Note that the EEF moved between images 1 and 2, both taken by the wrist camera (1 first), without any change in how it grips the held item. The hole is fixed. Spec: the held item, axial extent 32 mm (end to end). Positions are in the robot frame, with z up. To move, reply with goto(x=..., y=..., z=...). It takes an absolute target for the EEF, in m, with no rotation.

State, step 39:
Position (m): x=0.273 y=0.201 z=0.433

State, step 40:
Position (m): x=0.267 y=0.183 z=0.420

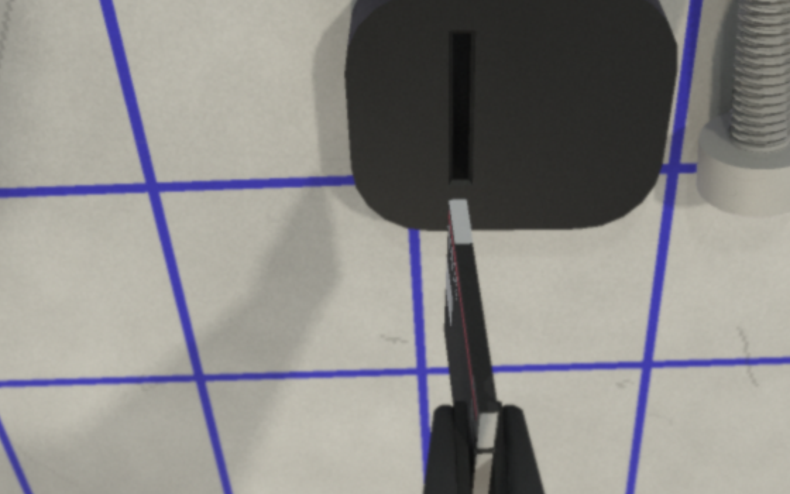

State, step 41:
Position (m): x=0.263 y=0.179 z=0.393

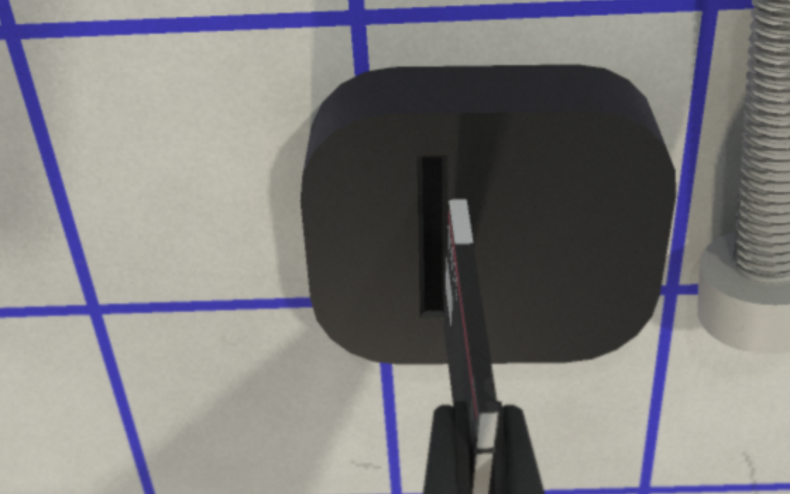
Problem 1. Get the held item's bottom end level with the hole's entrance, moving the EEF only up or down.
goto(x=0.263, y=0.179, z=0.387)
